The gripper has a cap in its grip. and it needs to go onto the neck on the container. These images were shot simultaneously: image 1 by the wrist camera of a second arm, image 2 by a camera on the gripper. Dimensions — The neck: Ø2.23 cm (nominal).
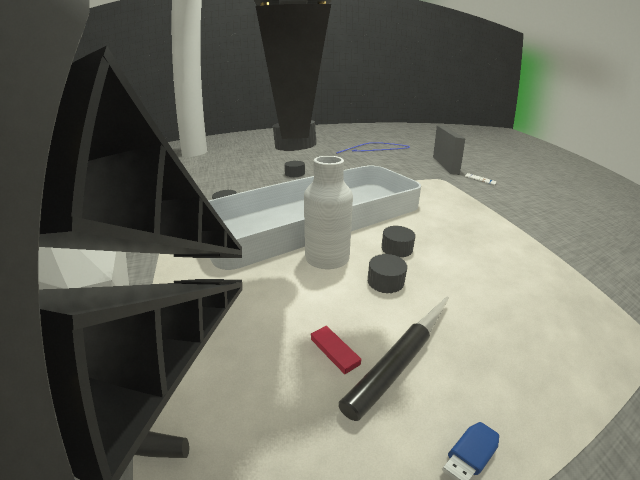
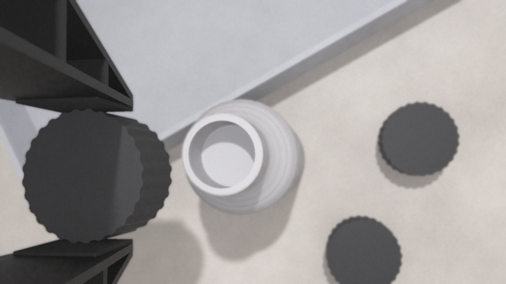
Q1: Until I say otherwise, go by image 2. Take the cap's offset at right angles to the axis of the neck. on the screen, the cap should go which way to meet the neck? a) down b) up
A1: b

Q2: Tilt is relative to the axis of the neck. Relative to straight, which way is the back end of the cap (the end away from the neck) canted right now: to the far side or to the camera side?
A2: Far side

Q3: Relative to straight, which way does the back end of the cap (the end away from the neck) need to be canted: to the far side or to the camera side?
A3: Camera side

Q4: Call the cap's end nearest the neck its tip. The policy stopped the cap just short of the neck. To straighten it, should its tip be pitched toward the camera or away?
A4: Its tip should be pitched away from the camera.

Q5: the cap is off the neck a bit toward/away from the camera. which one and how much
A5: away, 24 mm

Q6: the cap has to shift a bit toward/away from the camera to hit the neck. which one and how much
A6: toward, 24 mm
